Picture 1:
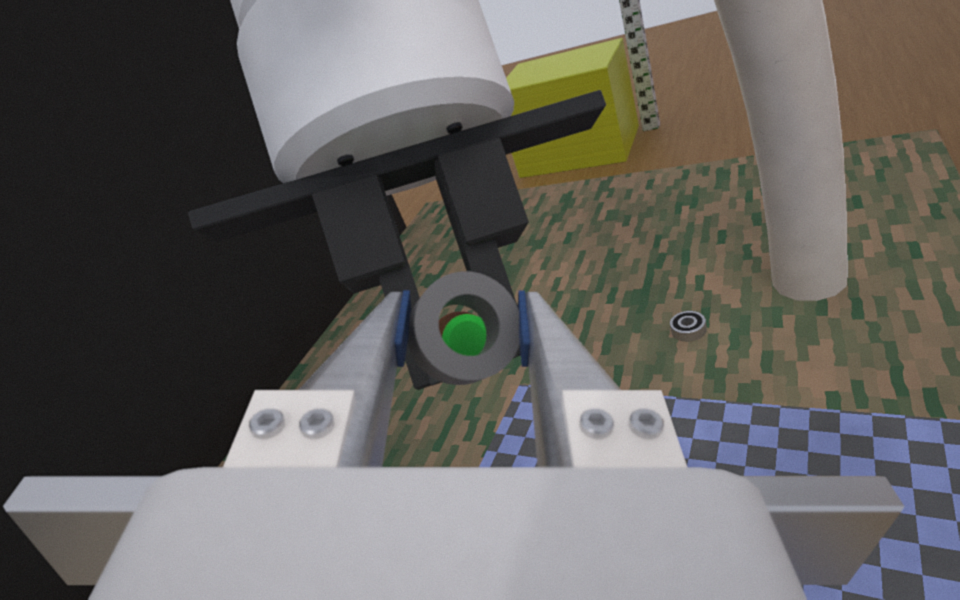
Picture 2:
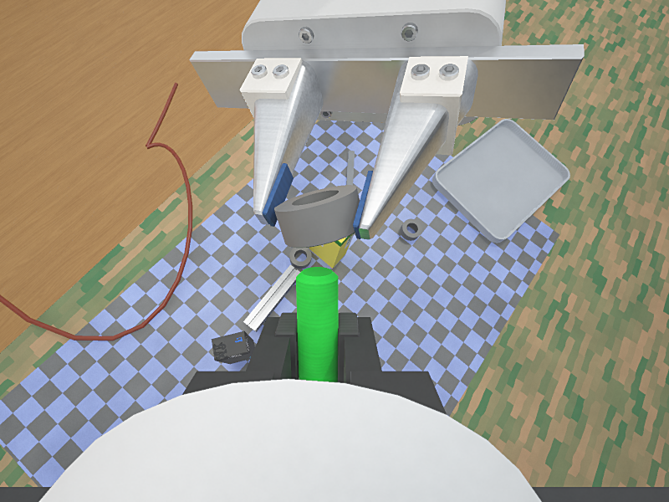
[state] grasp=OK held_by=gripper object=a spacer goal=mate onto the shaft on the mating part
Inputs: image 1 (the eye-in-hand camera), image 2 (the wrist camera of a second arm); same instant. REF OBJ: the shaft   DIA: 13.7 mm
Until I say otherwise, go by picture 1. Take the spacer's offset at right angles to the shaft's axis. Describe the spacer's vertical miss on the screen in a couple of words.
Too far up
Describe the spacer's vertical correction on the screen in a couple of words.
Move it down
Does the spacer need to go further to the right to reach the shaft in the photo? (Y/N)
Y
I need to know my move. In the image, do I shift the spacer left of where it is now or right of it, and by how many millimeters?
Right of it, 3.1 mm
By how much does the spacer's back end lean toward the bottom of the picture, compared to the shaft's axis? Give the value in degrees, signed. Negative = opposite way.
-9
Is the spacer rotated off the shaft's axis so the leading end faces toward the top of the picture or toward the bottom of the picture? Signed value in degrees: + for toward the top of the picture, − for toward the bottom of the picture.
-9
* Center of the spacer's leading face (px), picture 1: [458, 333]
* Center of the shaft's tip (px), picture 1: [467, 339]
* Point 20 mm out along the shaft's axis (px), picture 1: [472, 337]
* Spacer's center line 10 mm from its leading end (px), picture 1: [468, 325]
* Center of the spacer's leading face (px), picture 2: [324, 231]
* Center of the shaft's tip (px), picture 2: [317, 271]
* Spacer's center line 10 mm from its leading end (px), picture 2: [316, 200]
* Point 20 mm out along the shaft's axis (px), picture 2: [316, 209]
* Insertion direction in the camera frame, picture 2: [0.00, 0.97, 0.26]
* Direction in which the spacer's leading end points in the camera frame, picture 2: [0.24, 0.91, 0.33]
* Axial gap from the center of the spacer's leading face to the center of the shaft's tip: 13.5 mm
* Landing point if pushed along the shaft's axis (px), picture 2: [324, 273]
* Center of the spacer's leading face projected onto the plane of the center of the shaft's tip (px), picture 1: [456, 334]
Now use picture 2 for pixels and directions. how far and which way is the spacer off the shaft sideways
2.5 mm right
